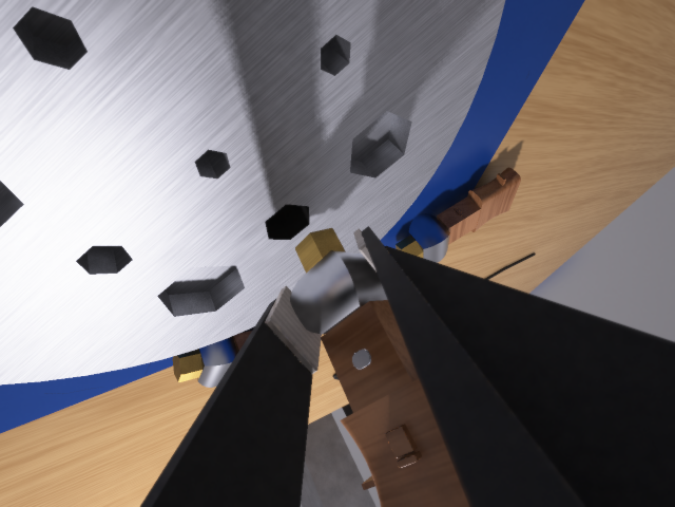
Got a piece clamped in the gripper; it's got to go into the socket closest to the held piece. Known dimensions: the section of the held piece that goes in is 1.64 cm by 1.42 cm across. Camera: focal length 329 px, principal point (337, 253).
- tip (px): (316, 242)
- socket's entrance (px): (288, 223)
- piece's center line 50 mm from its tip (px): (388, 385)
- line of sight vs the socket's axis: 50°
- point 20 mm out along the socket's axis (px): (313, 265)
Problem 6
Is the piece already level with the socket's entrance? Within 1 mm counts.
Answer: no
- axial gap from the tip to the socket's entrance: 11.1 mm
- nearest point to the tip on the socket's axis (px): (301, 245)
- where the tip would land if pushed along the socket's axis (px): (303, 220)
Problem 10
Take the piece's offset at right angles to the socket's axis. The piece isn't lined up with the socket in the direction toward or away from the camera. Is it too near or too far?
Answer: Too far
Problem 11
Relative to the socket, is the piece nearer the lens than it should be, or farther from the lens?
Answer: Farther
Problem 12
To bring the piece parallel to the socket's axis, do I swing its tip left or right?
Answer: left
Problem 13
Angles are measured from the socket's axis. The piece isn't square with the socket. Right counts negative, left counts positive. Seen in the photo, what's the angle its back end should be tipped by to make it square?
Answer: -5°
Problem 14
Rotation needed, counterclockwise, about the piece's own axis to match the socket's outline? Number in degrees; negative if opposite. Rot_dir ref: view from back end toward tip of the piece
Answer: -20
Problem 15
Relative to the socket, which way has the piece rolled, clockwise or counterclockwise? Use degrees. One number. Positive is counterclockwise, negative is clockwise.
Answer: 20
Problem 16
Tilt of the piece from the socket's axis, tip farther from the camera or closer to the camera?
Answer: closer
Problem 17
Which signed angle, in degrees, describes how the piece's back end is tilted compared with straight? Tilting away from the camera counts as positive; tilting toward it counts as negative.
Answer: +6°
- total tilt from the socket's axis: 8°
